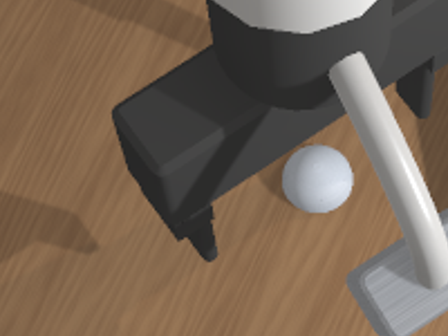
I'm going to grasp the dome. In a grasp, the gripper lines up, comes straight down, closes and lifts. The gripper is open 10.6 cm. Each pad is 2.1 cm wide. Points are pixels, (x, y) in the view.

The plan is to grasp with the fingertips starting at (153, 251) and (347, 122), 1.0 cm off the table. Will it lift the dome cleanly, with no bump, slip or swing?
No.
